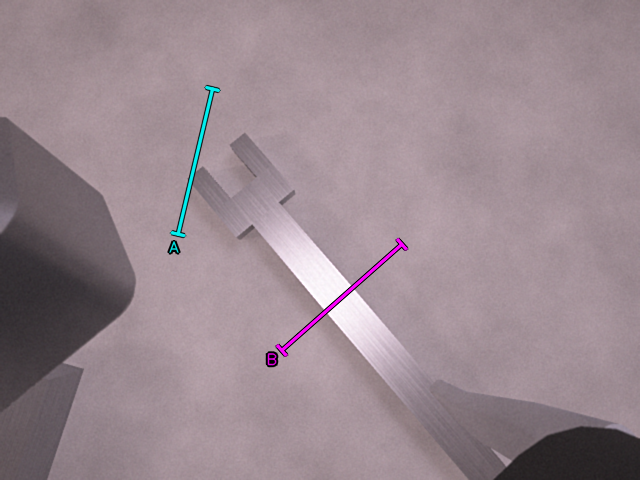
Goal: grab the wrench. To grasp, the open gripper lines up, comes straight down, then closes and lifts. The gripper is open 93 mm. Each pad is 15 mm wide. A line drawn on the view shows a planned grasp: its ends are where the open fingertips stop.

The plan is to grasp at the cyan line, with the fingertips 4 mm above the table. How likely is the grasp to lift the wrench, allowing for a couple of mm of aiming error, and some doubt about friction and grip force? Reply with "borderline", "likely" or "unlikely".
unlikely
